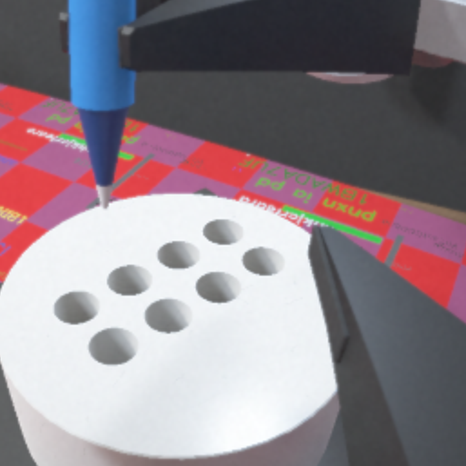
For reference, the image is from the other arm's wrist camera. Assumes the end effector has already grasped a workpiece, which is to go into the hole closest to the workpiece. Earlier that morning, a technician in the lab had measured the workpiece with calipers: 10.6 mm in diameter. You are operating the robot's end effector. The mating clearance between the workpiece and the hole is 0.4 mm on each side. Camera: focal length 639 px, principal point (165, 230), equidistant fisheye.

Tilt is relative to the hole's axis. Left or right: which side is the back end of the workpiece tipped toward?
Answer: Right
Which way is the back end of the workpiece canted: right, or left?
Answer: It's canted right.
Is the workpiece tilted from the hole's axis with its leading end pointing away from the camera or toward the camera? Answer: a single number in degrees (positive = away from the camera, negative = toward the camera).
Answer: -9
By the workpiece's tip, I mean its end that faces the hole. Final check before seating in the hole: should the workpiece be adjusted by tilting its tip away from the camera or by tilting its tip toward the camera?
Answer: It should be adjusted by tilting its tip 9° away from the camera.
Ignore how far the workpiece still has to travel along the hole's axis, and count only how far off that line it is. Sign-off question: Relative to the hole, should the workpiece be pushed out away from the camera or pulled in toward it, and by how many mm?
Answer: Out away from the camera, 1.7 mm
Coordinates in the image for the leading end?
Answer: (105, 208)
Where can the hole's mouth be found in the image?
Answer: (113, 345)
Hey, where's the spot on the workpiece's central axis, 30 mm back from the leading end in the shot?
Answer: (102, 44)
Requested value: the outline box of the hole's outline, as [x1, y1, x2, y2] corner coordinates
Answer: [88, 327, 138, 365]
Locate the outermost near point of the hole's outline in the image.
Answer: (115, 365)
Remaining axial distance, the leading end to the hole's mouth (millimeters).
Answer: 39.0 mm
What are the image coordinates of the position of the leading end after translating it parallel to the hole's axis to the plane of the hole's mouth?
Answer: (117, 351)
